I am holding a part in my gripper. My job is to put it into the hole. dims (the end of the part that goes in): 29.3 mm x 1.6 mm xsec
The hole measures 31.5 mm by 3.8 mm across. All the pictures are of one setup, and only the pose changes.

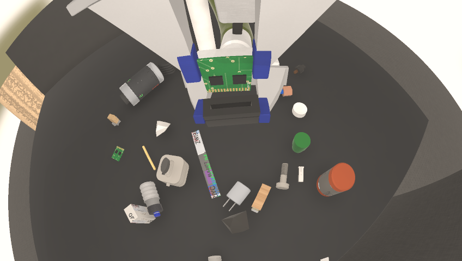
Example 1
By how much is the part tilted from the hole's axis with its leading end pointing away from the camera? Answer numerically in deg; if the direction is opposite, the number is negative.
0

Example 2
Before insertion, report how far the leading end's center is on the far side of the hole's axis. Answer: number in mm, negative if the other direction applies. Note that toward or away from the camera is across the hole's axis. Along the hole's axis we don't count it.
2.4
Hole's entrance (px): (230, 105)
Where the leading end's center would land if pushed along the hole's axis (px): (230, 102)
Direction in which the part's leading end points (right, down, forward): [0.06, 0.32, 0.94]
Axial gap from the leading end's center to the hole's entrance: 17.0 mm

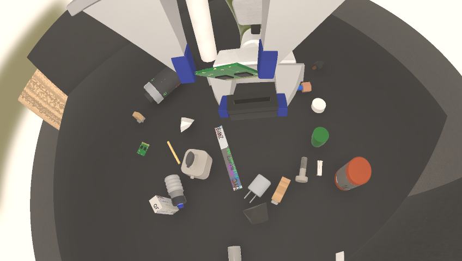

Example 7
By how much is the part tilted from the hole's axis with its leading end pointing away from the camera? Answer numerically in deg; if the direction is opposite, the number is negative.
22
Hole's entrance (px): (252, 100)
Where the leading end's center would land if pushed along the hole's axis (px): (249, 100)
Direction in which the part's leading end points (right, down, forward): [0.57, -0.12, 0.82]
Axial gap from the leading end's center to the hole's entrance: 34.3 mm

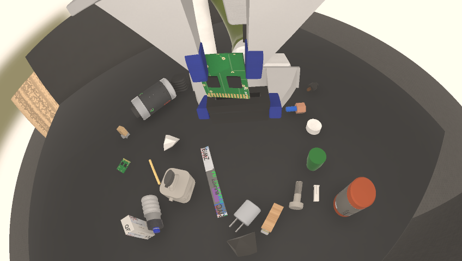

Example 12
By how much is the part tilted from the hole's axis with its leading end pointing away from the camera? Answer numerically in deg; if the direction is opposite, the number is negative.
-7

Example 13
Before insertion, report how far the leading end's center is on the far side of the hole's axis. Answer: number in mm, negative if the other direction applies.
-3.3
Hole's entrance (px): (237, 95)
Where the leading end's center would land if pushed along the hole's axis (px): (228, 101)
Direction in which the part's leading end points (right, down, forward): [0.19, 0.57, 0.80]
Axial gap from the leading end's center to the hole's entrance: 4.3 mm

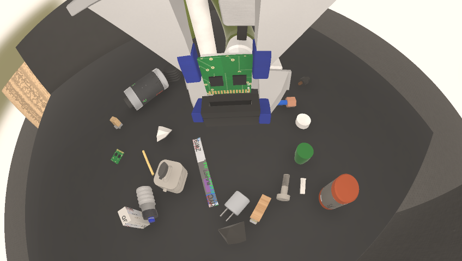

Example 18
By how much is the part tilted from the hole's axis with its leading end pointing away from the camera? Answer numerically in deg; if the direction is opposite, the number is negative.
0

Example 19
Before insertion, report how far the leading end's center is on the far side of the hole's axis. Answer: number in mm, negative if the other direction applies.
0.0
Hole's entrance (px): (230, 103)
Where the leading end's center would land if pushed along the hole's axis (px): (230, 103)
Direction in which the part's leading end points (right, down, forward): [0.06, 0.41, 0.91]
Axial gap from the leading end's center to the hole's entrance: 12.9 mm

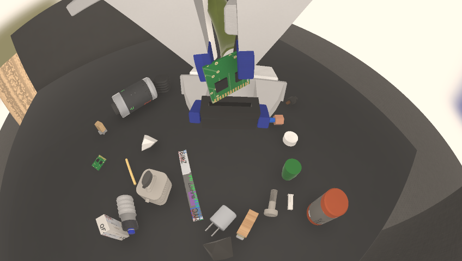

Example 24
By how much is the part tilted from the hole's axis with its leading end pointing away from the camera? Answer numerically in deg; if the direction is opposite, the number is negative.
8

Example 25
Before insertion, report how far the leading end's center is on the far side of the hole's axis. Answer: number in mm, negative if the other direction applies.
-0.3
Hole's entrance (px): (230, 104)
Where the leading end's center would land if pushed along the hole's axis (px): (230, 104)
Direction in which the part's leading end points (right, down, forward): [0.06, 0.41, 0.91]
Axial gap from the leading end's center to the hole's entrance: 12.4 mm

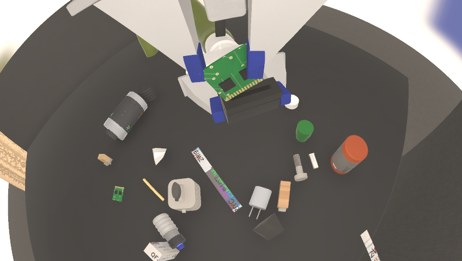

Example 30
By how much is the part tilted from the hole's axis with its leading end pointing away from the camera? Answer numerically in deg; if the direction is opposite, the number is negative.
4

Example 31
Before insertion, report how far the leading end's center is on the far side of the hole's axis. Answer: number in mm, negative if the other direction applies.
-3.6
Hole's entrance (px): (251, 92)
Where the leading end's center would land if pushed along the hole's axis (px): (244, 95)
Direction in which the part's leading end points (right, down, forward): [0.42, 0.33, 0.85]
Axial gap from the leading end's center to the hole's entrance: 6.7 mm

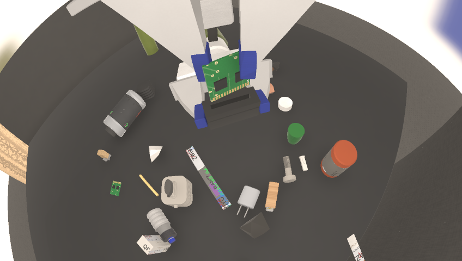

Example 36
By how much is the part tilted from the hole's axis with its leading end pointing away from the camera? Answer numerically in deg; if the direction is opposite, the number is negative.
0

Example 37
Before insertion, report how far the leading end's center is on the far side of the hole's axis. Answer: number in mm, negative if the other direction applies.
-3.4
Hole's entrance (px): (230, 101)
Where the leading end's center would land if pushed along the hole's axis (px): (231, 104)
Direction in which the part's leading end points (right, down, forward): [0.04, 0.39, 0.92]
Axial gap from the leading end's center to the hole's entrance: 16.4 mm

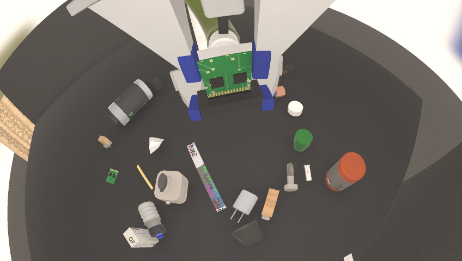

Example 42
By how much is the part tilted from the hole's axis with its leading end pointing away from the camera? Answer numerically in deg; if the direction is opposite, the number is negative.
0

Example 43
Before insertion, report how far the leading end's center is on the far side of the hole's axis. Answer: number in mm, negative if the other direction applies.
0.0
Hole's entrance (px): (229, 93)
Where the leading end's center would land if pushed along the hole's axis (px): (229, 93)
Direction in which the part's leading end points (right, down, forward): [0.07, 0.40, 0.91]
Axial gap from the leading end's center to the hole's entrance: 0.6 mm
